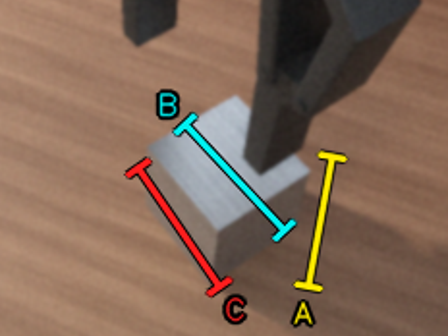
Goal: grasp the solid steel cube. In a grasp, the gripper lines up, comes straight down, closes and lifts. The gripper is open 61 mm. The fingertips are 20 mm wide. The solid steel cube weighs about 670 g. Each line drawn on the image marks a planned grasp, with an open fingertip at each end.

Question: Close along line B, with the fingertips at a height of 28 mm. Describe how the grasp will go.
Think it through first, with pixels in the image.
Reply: Open fingertips: (185, 124) and (284, 230)
Way in: clear.
The fingers overlap it by 16 mm from their tips.
Width at the pads: 43 mm
Once gripped, the pads press on it head-on.
Weight: about 670 g
Center of mass: (223, 189), 5 mm horizontally from the middle of where it's gripped
The pads can hold that.
Answer: It's held firmly, and lifts cleanly.
